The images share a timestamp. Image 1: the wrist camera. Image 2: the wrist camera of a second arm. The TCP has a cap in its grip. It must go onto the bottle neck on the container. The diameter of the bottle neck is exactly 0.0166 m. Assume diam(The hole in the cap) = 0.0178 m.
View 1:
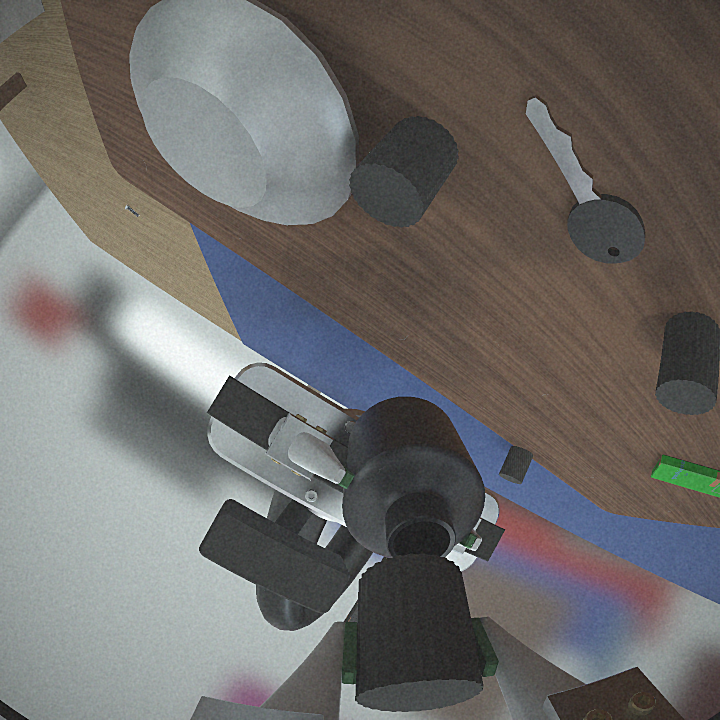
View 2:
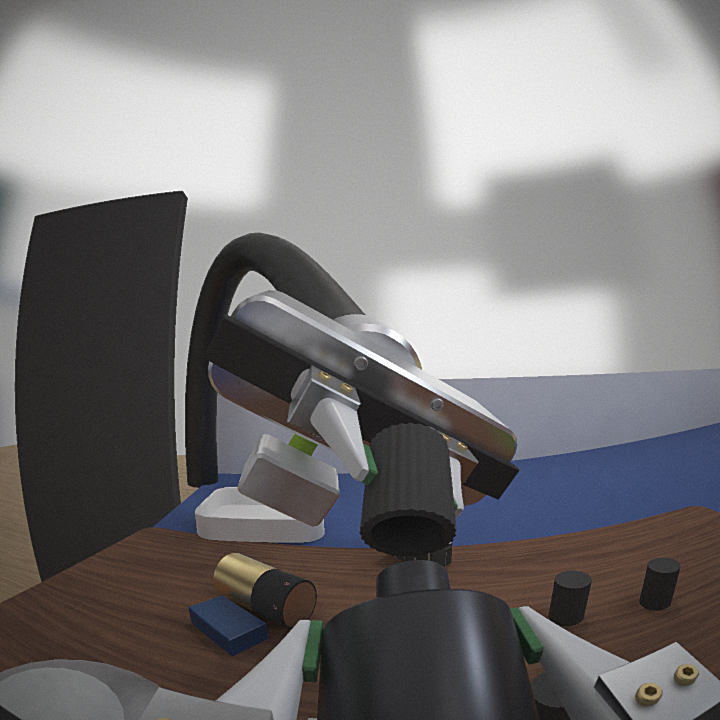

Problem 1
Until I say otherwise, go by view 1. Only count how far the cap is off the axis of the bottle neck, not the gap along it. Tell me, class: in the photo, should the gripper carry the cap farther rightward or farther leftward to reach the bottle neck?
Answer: It should carry it farther rightward.

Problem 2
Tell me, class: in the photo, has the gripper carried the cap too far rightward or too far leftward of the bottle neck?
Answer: It has carried it too far leftward.

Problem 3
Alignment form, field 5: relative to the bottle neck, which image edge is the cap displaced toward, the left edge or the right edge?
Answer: Left edge

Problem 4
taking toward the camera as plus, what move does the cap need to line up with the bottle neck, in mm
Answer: +3.5 mm

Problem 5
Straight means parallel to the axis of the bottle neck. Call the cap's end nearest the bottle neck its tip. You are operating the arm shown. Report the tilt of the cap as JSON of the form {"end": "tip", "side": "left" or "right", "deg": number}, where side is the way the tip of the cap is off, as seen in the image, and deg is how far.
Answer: {"end": "tip", "side": "right", "deg": 2}

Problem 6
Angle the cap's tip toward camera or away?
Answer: away
